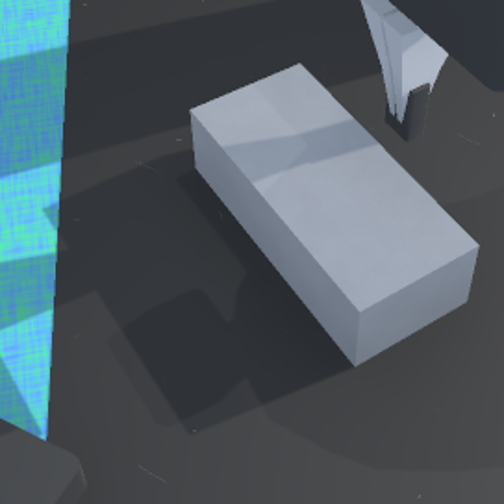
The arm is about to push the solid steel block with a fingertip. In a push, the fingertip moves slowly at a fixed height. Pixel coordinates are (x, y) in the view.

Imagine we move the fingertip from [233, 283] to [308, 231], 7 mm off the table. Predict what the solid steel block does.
It slides along with almost no turn.
